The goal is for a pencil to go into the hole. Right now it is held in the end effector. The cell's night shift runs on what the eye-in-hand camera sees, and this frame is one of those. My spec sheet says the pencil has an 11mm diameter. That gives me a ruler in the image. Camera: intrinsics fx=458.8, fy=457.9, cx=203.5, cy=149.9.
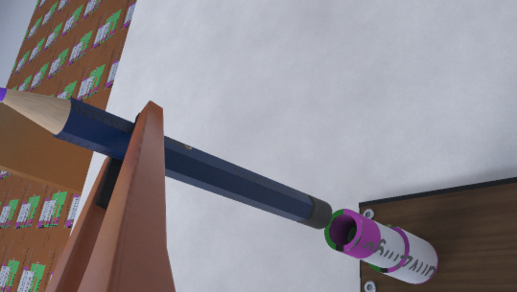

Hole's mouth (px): [342, 229]
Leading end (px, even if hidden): [321, 215]
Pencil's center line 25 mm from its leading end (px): [278, 199]
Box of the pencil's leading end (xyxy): [312, 204, 331, 227]
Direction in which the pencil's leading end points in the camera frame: [0.76, 0.31, 0.57]
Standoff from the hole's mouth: 11 mm
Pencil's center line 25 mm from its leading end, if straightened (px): [278, 196]
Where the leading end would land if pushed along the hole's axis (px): [338, 222]
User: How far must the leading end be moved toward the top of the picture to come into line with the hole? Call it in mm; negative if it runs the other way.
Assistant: -2
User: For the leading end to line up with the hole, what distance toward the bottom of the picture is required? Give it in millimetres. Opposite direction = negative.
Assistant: 2
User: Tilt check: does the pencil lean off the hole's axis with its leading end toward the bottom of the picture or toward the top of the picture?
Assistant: Up
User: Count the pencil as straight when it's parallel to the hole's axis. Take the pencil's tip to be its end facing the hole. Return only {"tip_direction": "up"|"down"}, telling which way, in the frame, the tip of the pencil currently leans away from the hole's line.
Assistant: {"tip_direction": "up"}
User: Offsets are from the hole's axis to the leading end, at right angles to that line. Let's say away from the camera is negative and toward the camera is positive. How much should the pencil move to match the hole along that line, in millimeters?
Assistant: +3 mm
